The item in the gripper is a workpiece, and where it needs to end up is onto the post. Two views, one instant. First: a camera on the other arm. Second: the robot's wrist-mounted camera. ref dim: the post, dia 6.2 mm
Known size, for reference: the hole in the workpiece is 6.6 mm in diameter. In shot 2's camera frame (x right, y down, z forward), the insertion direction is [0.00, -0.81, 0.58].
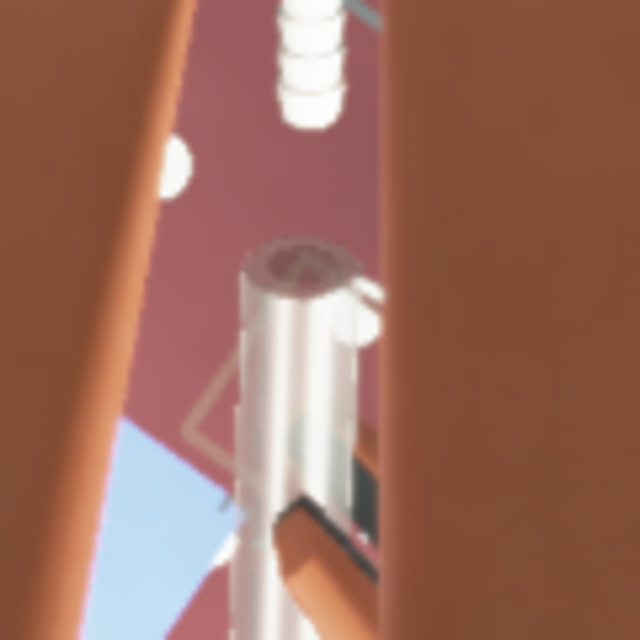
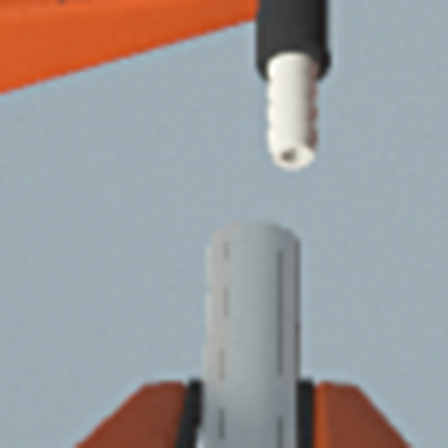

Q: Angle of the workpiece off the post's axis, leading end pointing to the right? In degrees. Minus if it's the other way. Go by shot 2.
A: 0.6
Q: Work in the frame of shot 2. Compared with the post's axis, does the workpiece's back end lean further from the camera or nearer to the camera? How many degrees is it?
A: Further, 1.9°
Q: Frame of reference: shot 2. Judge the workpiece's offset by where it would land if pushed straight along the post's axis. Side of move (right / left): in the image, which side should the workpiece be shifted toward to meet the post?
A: Right
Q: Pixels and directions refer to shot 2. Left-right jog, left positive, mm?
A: -4.5 mm
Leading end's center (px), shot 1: x=302, y=264
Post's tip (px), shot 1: x=310, y=113
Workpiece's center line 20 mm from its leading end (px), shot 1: x=294, y=472
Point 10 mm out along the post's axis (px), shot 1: x=310, y=216
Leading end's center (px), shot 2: x=254, y=243
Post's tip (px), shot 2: x=293, y=156
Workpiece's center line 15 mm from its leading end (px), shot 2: x=251, y=359
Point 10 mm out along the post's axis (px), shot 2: x=293, y=225
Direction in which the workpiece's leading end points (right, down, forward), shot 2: [0.01, -0.83, 0.56]
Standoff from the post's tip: 1.21 cm
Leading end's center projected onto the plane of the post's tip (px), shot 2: x=256, y=158
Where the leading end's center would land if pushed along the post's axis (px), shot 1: x=302, y=137
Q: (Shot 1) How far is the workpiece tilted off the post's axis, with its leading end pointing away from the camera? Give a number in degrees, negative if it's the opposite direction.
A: 0.6
